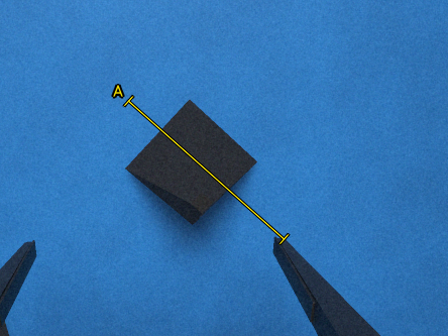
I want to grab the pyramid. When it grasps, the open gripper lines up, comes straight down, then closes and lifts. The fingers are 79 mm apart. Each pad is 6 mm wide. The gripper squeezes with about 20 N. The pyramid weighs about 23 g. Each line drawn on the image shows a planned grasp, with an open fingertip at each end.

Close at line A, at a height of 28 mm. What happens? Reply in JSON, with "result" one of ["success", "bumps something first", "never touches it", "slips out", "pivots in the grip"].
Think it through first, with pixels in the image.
Open fingertips: [128, 101] and [284, 239]
Way in: clear.
The fingers overlap it by 9 mm from their tips.
Width at the pads: 15 mm
Once gripped, the pads press on it about 25° from head-on.
Weight: about 23 g
Center of mass: [193, 174], 6 mm horizontally from the middle of where it's gripped
The pads can hold that.
Answer: {"result": "success"}
